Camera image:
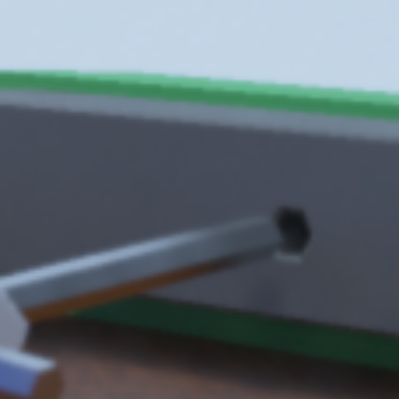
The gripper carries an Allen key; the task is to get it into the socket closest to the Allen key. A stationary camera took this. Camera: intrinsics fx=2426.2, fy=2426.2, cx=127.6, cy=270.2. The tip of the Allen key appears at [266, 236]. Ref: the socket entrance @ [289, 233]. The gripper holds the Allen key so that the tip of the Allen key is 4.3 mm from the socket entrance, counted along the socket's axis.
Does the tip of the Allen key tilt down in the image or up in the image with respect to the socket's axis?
Up
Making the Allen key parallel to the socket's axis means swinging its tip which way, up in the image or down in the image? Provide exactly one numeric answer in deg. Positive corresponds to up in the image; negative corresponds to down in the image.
-6
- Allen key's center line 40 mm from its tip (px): [29, 297]
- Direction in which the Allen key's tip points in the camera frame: [0.63, -0.16, 0.76]
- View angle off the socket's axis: 37 degrees
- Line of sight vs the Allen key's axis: 37 degrees
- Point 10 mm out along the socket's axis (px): [235, 237]
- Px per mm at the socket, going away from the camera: 7.1
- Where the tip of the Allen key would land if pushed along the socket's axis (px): [289, 234]
